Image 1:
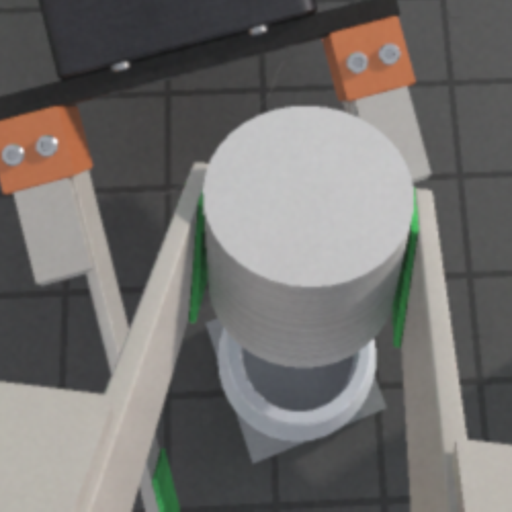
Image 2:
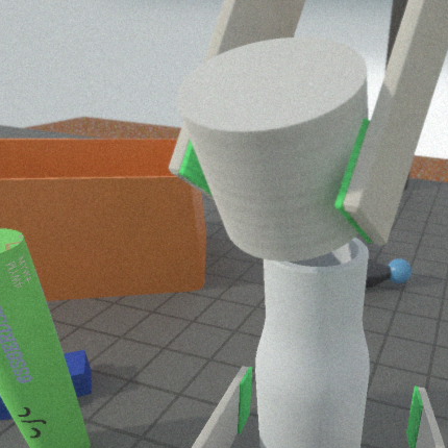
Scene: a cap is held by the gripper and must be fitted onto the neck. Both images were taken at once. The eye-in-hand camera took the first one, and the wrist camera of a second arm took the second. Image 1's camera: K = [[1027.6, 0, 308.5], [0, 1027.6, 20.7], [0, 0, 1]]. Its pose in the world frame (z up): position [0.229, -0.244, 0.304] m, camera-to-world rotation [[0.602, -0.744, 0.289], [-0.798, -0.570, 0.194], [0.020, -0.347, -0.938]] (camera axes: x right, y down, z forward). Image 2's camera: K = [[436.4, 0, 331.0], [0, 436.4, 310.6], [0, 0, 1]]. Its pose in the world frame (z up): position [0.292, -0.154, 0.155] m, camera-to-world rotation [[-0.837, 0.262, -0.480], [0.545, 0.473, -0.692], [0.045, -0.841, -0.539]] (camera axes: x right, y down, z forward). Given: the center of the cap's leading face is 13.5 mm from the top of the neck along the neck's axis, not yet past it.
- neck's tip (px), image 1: (299, 347)
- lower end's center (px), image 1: (302, 278)
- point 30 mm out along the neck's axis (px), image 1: (301, 337)
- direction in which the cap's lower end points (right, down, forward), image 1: [-0.04, 0.67, 0.74]
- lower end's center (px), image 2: (298, 208)
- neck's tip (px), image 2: (316, 247)
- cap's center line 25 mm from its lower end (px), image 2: (274, 94)
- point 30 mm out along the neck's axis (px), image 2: (319, 120)
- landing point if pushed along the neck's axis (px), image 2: (297, 264)
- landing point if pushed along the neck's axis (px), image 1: (301, 286)

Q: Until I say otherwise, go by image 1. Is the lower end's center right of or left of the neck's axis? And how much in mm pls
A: right, 0.4 mm

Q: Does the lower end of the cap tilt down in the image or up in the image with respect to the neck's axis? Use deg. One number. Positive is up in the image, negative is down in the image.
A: -22

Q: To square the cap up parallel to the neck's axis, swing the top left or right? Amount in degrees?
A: left, 1°

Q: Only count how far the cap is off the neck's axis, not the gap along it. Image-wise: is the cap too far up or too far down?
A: Too far up
